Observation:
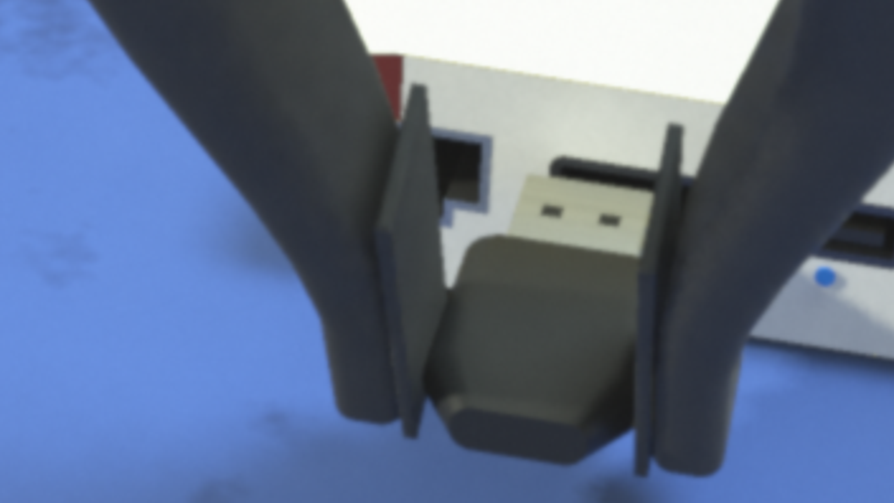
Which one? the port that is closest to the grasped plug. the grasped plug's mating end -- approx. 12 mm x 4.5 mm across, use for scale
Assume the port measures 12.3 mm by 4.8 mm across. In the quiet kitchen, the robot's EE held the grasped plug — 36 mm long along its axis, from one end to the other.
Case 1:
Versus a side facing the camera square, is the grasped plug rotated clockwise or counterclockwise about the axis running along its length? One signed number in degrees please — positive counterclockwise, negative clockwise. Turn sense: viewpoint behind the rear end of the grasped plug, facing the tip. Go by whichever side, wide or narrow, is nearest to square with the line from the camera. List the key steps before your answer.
Across its tip, its midline runs from (525, 192) to (653, 212)
Square to the camera, that would run from (527, 183) to (651, 221)
So it's rolled about 10° counterclockwise
Final answer: 10

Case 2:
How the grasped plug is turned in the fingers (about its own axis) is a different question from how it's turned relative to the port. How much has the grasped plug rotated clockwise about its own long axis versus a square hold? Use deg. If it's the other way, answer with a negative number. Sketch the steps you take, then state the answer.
Across its tip, its midline runs from (525, 192) to (653, 212)
Square in the fingers, that would run from (525, 192) to (653, 212)
So it's rolled about 0°
Final answer: 0
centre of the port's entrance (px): (624, 196)
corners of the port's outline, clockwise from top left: (560, 164), (692, 185), (687, 228), (556, 207)
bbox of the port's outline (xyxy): [556, 164, 692, 228]
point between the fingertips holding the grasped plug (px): (539, 390)
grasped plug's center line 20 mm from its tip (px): (551, 327)
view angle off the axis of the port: 34°
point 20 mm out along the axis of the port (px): (588, 319)
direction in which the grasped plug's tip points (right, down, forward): [0.17, -0.58, 0.79]
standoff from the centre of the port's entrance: 1.8 mm
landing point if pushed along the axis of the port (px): (592, 191)
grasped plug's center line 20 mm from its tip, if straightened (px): (551, 326)
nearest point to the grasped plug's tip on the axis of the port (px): (620, 207)
